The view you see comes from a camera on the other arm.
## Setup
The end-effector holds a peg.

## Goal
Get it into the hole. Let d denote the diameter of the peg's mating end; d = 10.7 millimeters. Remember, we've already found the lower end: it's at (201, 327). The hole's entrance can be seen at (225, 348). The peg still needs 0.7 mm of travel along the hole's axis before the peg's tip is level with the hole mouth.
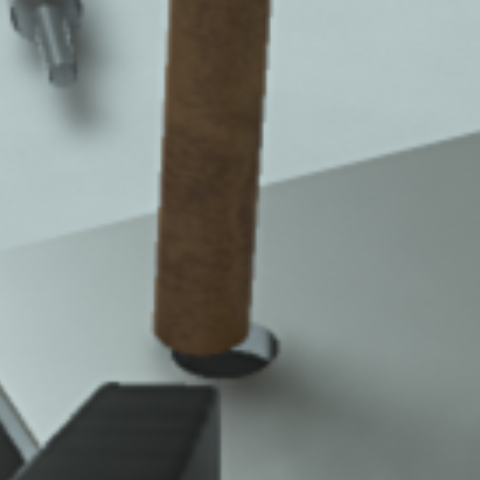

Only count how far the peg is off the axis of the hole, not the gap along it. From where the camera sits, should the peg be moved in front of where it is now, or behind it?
in front

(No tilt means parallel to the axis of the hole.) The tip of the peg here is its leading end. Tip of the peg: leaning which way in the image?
Left

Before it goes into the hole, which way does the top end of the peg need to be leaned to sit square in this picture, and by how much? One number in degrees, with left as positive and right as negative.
3.8°

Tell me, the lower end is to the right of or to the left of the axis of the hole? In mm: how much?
left, 2.6 mm

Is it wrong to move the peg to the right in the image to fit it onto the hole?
No
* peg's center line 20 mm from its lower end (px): (210, 169)
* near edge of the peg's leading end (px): (201, 355)
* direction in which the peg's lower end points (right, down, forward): [-0.10, 0.92, 0.37]
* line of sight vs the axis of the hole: 56.7 degrees
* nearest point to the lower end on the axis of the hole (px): (225, 342)
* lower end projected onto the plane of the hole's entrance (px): (201, 333)
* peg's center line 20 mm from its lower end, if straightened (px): (198, 168)
